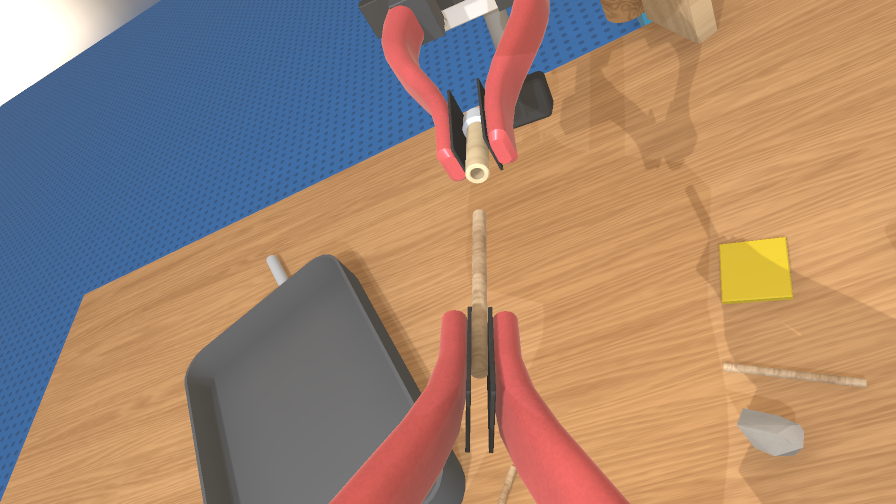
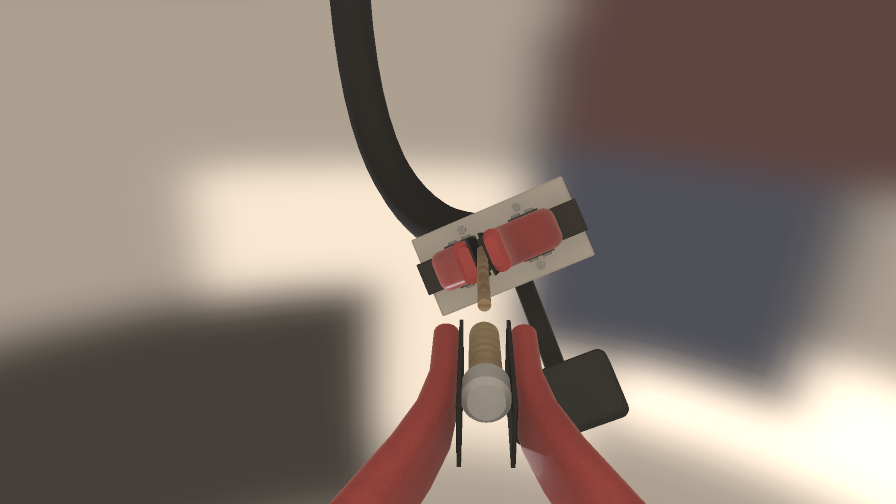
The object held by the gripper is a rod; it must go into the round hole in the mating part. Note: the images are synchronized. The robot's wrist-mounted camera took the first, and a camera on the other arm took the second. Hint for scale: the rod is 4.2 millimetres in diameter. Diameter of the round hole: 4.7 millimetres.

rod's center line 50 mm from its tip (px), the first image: (479, 339)
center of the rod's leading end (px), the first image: (479, 214)
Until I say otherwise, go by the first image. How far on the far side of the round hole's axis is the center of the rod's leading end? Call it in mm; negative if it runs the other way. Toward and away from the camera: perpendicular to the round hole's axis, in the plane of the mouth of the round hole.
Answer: +0.8
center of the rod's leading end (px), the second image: (484, 305)
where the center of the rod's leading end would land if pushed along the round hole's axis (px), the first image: (479, 176)
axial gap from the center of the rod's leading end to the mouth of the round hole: 20.6 mm
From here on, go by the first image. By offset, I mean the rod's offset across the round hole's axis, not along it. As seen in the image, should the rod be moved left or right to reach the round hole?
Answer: Left
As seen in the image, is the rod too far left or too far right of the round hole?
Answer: Too far right
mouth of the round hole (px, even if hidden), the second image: (484, 335)
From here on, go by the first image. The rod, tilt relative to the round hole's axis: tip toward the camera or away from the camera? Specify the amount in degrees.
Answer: 0°
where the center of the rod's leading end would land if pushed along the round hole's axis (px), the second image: (485, 331)
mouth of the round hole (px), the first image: (477, 174)
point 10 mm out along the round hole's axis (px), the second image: (483, 321)
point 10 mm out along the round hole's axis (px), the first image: (477, 192)
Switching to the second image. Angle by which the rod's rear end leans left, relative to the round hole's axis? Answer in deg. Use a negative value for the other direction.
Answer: 0
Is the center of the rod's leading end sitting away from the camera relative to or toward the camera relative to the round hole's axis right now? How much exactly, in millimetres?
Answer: toward, 1.0 mm
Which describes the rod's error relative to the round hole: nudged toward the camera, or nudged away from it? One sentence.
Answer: It's nudged toward the camera.
